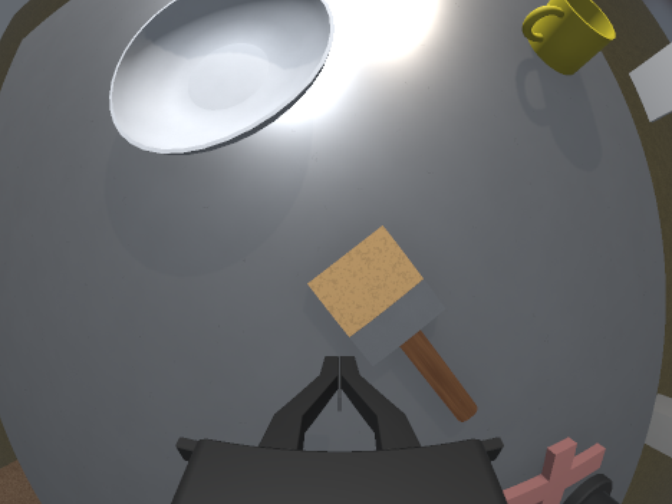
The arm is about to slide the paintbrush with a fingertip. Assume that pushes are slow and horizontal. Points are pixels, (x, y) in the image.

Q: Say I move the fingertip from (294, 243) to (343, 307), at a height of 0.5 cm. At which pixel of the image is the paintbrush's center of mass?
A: (399, 325)

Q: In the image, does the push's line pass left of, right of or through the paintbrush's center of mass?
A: Left of it

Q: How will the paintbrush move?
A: It slides, and turns counterclockwise by about 10° (seen from above).
